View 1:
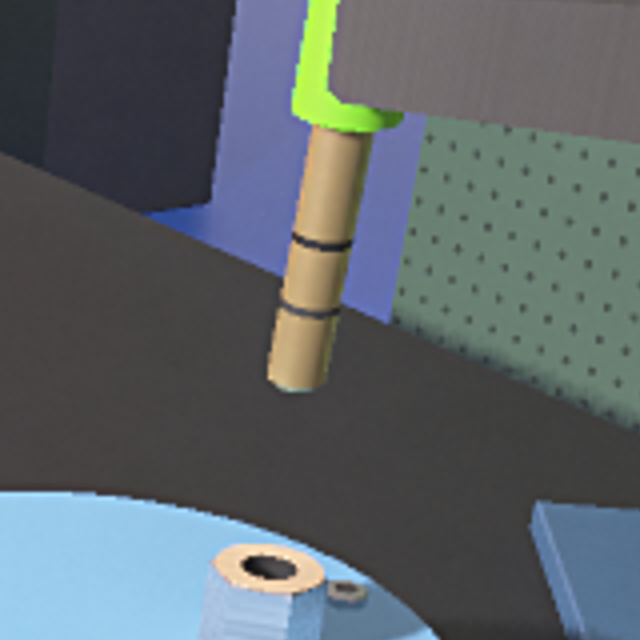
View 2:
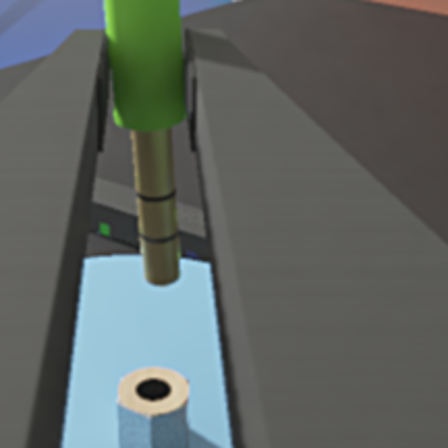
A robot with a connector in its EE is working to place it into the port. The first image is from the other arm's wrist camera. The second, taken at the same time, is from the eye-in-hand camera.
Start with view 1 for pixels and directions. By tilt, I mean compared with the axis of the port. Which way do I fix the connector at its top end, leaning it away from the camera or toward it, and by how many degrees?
Away from the camera, 3°

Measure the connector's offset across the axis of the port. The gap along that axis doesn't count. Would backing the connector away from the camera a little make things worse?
Yes

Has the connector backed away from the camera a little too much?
Yes

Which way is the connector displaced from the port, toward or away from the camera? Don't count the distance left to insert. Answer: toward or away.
away

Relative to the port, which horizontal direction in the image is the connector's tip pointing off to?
Left
